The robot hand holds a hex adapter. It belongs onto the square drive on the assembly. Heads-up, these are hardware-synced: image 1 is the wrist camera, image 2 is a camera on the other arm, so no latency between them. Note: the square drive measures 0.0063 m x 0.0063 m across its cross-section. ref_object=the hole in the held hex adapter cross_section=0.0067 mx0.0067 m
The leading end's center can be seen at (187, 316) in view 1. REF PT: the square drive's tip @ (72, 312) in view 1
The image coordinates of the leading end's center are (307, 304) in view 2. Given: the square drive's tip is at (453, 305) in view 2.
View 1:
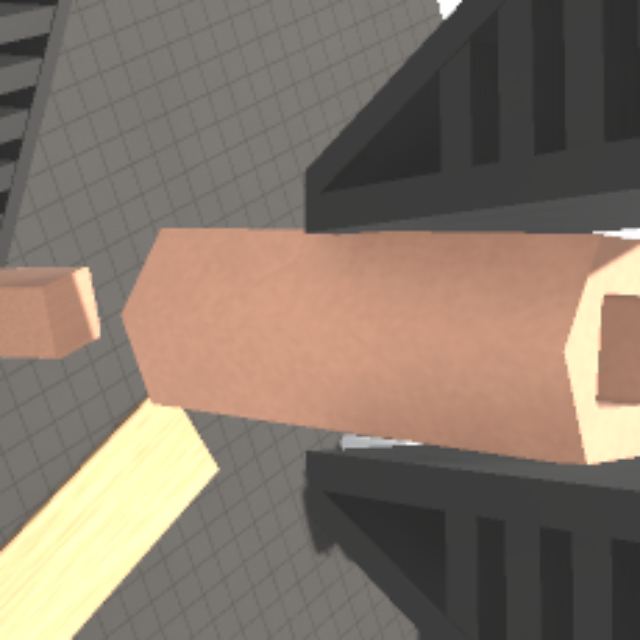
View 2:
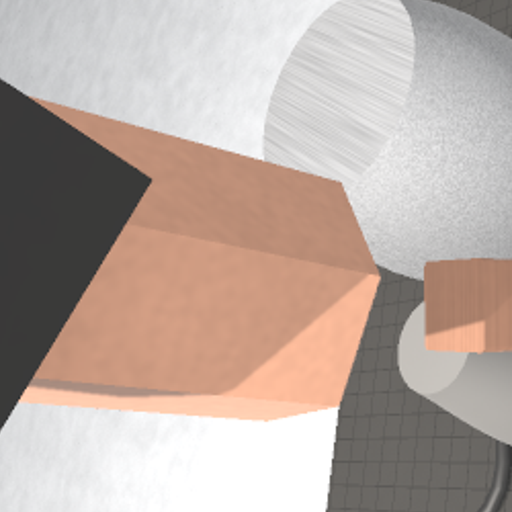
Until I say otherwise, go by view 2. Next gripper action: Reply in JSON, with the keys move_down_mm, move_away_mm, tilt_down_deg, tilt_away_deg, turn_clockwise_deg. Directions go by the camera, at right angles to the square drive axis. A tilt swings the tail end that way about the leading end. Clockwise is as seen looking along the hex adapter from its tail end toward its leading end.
{"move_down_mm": 0.1, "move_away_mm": -0.2, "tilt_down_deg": 9, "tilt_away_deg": 0, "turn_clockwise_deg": -19}
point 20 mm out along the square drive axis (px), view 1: (281, 314)
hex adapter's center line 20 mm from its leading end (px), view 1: (406, 333)
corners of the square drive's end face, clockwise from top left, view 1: (42, 287), (88, 265), (101, 335), (57, 360)
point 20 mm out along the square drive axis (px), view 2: (180, 307)
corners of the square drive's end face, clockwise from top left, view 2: (424, 261), (484, 257), (484, 353), (424, 350)
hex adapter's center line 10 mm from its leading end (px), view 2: (152, 278)
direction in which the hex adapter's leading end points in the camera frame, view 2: [0.75, 0.16, 0.64]
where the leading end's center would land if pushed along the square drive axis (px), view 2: (451, 303)
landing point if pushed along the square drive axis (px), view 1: (72, 315)
